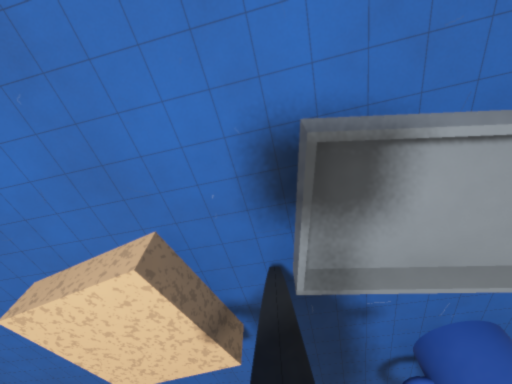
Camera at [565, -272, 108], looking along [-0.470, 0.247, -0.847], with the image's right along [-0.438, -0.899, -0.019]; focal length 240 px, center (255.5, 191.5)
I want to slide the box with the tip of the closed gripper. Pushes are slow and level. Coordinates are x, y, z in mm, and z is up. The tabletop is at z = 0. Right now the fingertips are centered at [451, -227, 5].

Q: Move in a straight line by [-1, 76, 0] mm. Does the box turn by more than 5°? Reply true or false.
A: false
